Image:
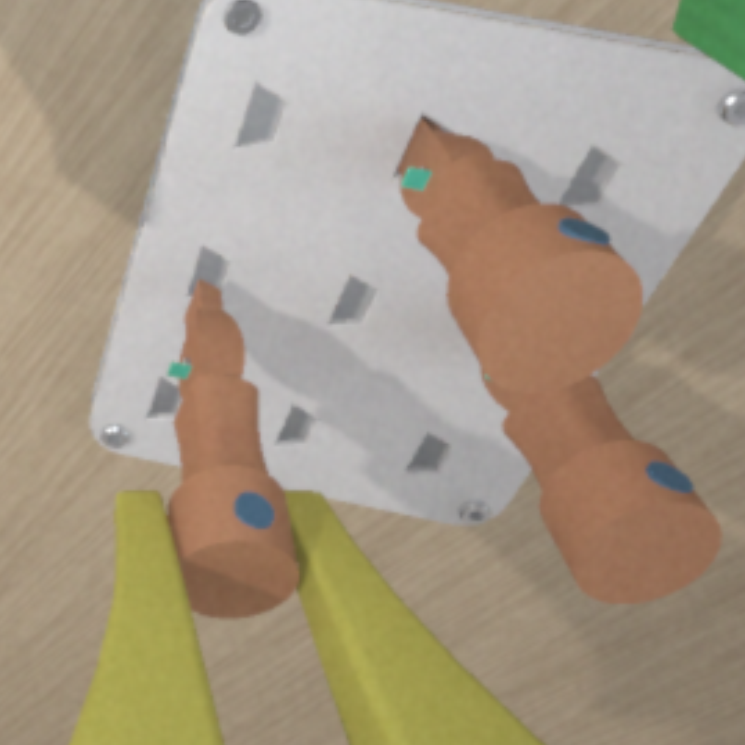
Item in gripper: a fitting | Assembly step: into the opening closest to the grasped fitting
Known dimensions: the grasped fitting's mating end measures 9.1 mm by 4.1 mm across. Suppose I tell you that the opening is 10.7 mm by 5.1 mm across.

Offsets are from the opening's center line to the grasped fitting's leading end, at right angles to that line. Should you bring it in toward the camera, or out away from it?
In toward the camera

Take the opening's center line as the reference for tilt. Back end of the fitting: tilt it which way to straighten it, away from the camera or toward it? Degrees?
Toward the camera, 9°

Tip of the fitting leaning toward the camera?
Yes

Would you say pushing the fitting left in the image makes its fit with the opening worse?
Yes

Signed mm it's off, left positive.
2 mm
